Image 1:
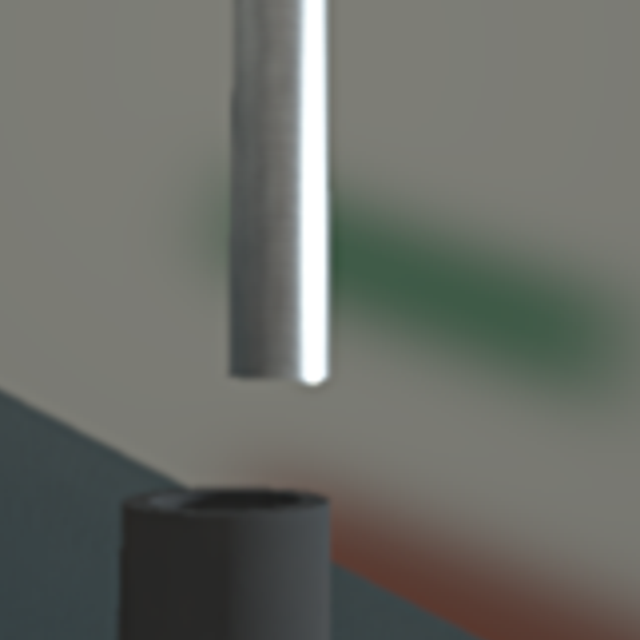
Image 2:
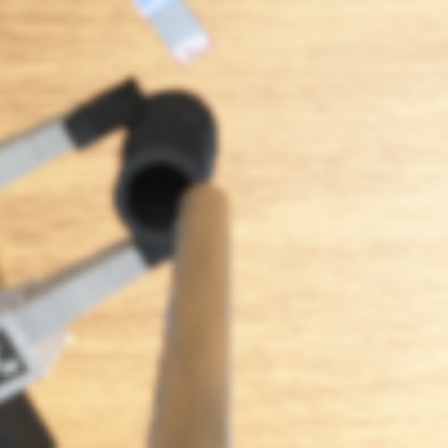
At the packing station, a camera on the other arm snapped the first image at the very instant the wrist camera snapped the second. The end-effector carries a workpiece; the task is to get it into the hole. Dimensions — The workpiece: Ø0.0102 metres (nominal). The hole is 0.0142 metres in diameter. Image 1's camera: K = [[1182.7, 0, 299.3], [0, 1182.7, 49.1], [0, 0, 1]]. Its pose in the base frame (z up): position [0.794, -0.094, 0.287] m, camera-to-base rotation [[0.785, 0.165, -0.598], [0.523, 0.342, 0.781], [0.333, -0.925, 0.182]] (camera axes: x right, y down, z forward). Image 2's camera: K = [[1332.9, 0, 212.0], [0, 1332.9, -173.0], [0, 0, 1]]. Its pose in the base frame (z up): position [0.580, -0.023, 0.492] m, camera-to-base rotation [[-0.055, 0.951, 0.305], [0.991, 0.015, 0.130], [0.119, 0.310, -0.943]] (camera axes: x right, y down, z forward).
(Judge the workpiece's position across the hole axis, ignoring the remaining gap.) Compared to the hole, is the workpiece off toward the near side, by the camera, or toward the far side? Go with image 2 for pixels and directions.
Toward the near side, 2 mm.
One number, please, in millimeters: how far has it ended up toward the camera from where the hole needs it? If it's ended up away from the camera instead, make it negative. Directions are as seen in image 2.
+2 mm
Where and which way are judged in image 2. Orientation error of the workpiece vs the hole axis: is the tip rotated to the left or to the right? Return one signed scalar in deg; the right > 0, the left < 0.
0
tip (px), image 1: (277,377)
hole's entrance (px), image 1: (226,499)
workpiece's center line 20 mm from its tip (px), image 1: (278,180)
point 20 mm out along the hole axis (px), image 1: (229,279)
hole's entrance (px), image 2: (160,196)
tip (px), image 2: (206,210)
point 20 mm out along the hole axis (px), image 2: (153,227)
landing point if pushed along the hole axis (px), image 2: (208,195)
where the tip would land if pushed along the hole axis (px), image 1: (277,488)
